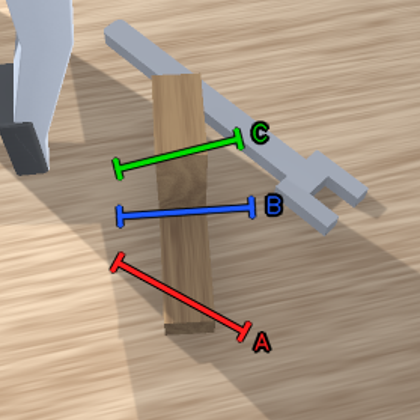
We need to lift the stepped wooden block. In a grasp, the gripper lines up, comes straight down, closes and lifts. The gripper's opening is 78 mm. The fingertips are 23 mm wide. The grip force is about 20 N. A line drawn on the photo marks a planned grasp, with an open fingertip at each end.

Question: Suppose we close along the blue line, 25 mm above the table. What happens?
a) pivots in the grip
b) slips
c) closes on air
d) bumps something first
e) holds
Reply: e
